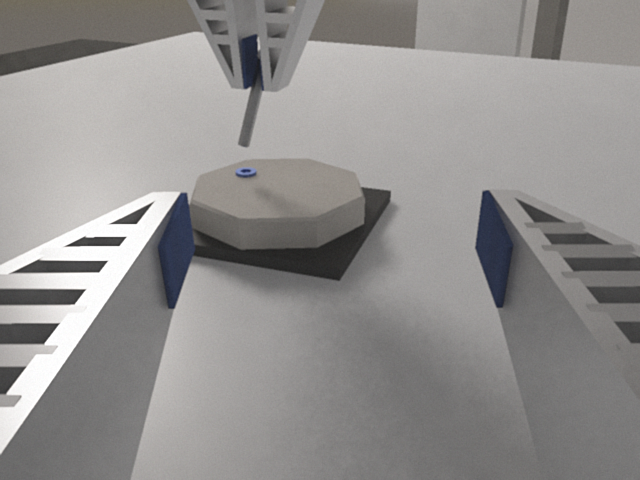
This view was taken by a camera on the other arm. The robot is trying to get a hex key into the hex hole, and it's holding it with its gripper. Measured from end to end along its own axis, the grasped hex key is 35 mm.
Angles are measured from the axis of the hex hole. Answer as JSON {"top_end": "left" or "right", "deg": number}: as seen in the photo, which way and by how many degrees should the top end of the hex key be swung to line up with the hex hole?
{"top_end": "left", "deg": 16}

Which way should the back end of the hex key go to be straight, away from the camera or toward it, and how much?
Toward the camera, 7 degrees.

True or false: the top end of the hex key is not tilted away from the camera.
False

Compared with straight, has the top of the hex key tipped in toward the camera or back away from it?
It has tipped 7 degrees back away from the camera.
